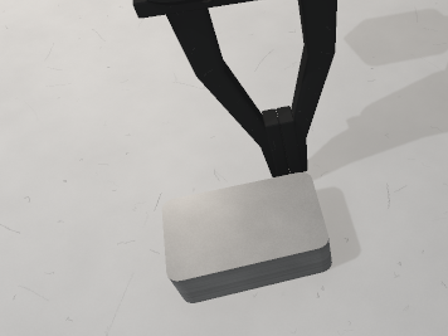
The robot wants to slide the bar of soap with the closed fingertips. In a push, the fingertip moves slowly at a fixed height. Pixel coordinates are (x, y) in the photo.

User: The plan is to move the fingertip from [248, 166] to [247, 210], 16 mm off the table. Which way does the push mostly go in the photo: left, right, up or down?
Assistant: down

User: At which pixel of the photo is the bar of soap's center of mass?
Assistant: [248, 235]

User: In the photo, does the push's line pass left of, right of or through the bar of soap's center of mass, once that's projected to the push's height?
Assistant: Through it

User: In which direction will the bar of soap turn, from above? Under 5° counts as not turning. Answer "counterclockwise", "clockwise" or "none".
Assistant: none
